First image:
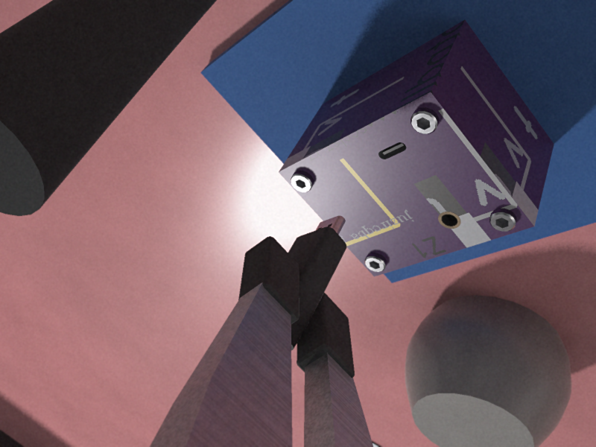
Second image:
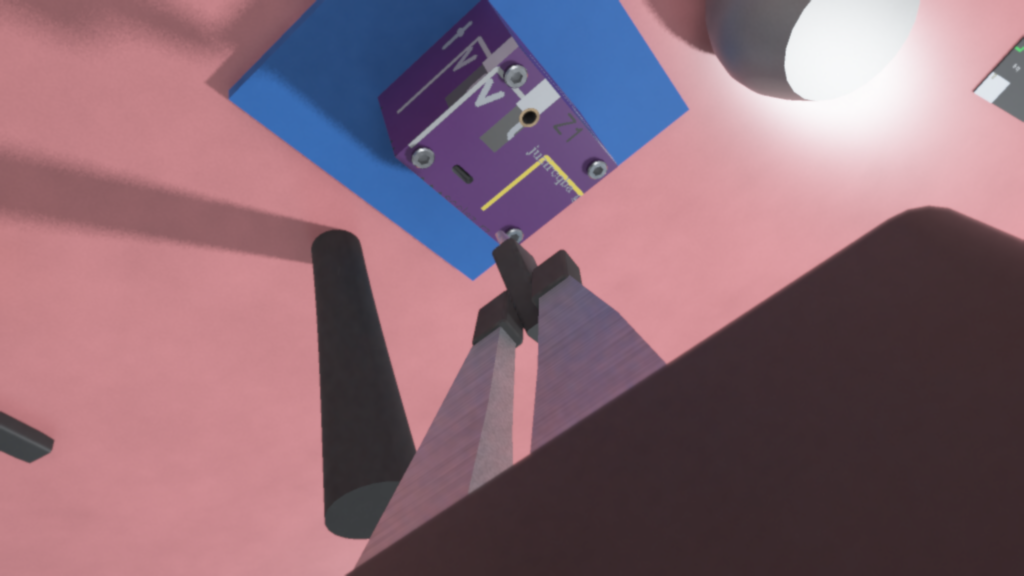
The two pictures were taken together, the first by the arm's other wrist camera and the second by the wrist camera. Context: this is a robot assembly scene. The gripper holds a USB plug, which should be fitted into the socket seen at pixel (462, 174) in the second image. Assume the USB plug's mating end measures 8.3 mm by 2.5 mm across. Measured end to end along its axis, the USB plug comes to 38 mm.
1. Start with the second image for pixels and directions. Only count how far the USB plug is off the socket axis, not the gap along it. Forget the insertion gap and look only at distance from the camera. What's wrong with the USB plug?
Too far from the camera.
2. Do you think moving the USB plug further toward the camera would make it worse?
No
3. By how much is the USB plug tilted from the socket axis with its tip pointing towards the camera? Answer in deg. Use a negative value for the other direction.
1
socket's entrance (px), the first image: [392, 151]
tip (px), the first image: [332, 221]
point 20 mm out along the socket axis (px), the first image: [367, 201]
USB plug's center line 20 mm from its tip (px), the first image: [300, 281]
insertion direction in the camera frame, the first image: [0.38, -0.67, 0.64]
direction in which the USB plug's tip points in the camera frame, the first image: [0.40, -0.67, 0.62]
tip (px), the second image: [505, 238]
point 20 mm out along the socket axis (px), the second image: [479, 214]
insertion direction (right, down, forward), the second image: [-0.27, -0.67, 0.69]
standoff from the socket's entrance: 22 mm
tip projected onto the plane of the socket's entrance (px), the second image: [485, 194]
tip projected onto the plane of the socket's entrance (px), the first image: [361, 166]
